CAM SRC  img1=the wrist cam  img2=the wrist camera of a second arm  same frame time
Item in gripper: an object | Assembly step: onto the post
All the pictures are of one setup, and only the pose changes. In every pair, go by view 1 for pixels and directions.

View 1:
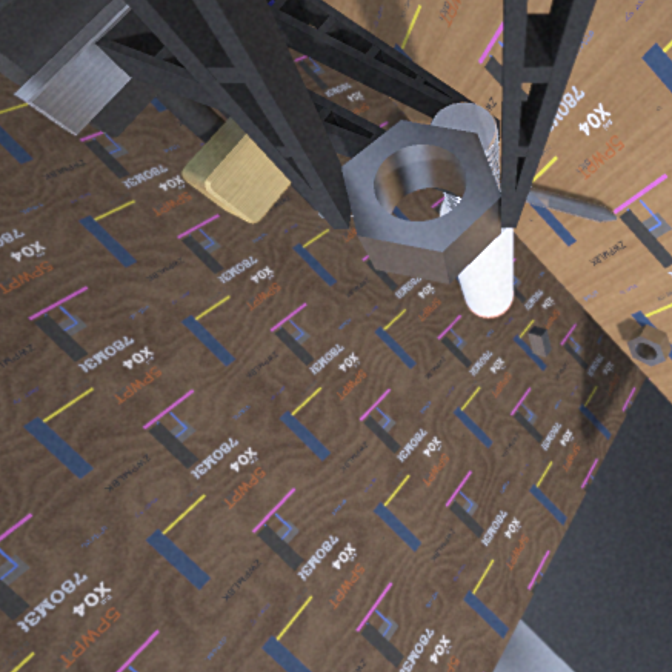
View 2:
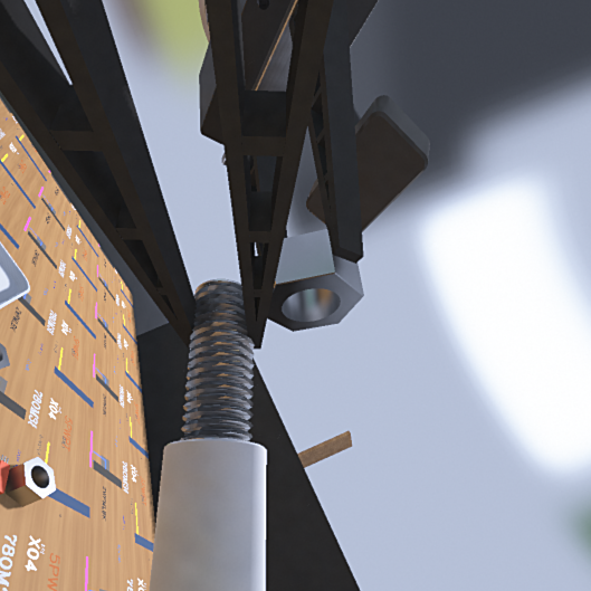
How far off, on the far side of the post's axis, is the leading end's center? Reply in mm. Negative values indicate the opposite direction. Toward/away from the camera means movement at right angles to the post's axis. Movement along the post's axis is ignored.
-27
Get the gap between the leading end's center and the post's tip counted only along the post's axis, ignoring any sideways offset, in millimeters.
2

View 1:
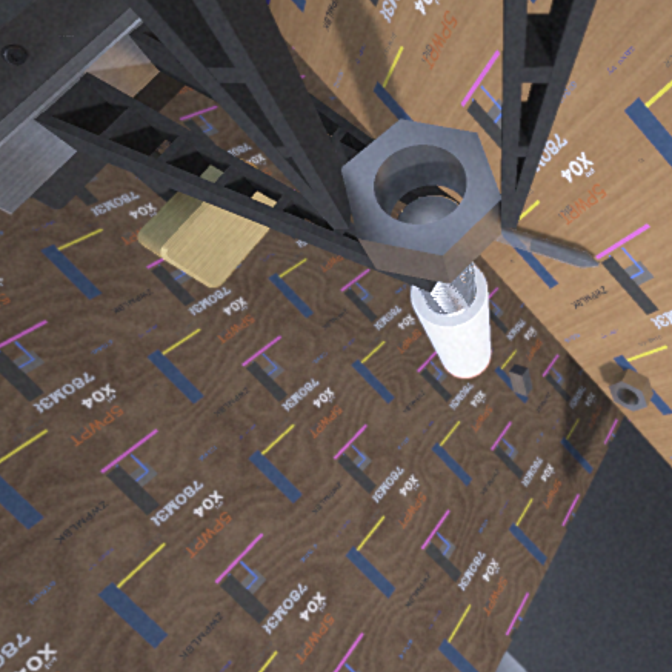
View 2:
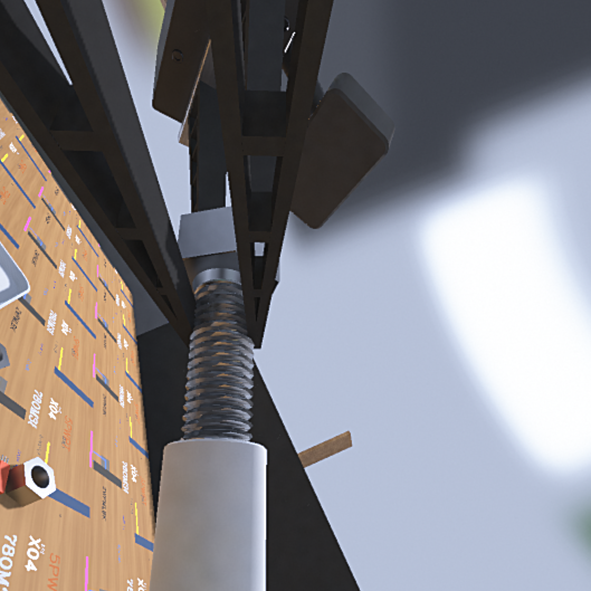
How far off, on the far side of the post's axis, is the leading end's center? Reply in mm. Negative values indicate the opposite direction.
0
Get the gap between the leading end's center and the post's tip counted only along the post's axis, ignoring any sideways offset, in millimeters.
3
